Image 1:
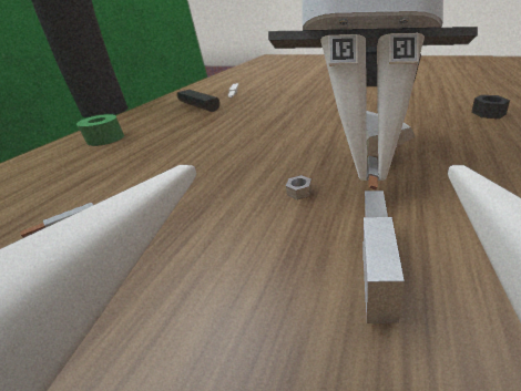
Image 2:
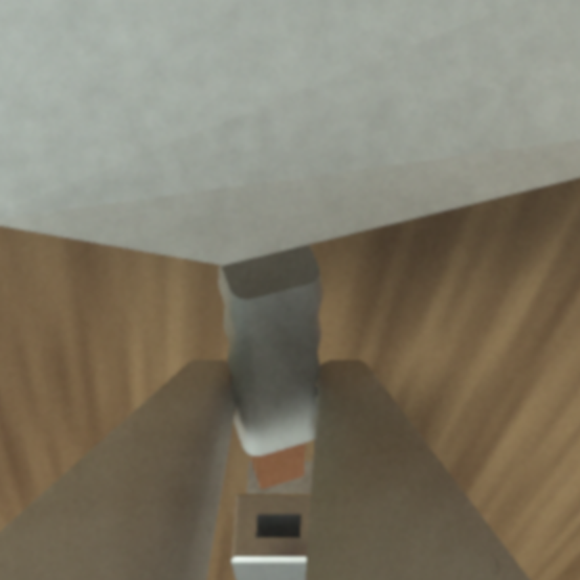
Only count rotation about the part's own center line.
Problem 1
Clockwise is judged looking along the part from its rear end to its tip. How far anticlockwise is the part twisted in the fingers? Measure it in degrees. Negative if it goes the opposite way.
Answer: 20
